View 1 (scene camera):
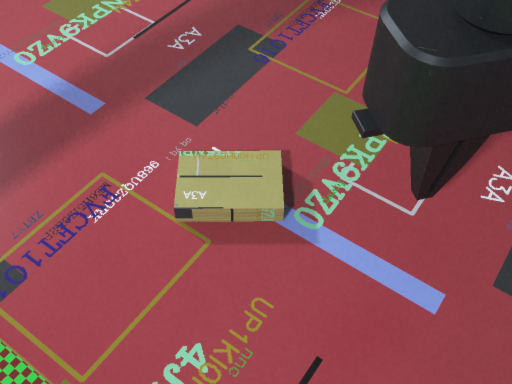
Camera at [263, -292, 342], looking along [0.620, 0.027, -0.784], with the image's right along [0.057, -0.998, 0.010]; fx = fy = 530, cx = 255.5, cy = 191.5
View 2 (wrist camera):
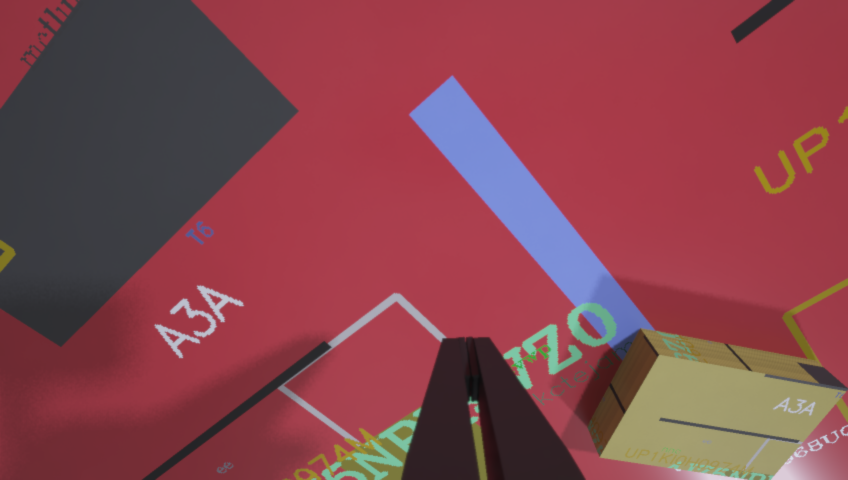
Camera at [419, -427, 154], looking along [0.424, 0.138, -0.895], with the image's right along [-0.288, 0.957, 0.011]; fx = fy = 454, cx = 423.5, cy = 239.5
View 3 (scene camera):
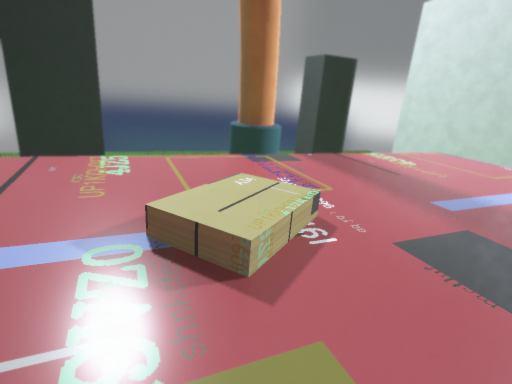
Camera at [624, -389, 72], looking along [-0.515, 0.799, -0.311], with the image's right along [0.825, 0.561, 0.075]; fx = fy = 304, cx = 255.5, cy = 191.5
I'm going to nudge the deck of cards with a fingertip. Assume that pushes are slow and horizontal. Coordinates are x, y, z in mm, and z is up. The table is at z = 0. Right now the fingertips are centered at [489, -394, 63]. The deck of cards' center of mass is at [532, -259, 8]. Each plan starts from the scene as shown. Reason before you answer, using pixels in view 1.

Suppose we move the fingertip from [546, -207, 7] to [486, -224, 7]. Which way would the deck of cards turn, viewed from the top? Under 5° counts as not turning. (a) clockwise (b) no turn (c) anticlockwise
Center of mass: [229, 185]
Path: [168, 170] to [178, 231]
Looking along the push, its line passes 47 mm right of the center of mass.
Pushing on the right turns it counterclockwise.
Answer: c

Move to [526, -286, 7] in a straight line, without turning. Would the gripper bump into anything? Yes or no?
Path of the gripper's tip: [421, 194] to [262, 193]
Height above the table: 63 mm to 7 mm
After 106 mm, a finger hits the deck of cards at [282, 190].
Answer: Yes

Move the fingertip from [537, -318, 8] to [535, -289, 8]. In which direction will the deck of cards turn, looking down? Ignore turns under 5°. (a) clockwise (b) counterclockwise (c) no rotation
Center of mass: [229, 185]
Path: [302, 184] to [266, 184]
The line of the push goes through the center of mass.
That leaves almost no lever to turn it.
Answer: c

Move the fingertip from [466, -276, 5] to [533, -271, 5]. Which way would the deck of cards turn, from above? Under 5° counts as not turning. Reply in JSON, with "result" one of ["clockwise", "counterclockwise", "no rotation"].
Center of mass: [229, 185]
Path: [244, 258] to [244, 188]
Looking along the push, its line passes 12 mm right of the center of mass.
Pushing on the right turns it counterclockwise.
Answer: {"result": "counterclockwise"}

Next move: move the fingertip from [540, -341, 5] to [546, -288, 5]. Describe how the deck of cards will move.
Center of mass: [229, 185]
Path: [330, 185] to [266, 177]
Looking along the push, its line passes 16 mm right of the center of mass.
Pushing on the right turns it counterclockwise.
Answer: It slides, and turns counterclockwise by about 10° (seen from above).

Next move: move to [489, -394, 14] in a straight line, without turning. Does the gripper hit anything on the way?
Path of the gripper's tip: [421, 194] to [404, 234]
Height above the table: 63 mm to 14 mm
Nothing is in the way.
Answer: No

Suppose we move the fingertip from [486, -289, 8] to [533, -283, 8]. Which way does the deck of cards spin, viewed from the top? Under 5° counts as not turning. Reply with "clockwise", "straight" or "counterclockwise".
Center of mass: [229, 185]
Path: [263, 234] to [259, 186]
Looking along the push, its line passes 24 mm right of the center of mass.
Pushing on the right turns it counterclockwise.
Answer: counterclockwise

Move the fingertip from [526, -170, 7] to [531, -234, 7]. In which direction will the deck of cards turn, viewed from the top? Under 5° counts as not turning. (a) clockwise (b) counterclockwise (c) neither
Center of mass: [229, 185]
Path: [119, 186] to [199, 186]
The line of the push goes through the center of mass.
That leaves almost no lever to turn it.
Answer: c
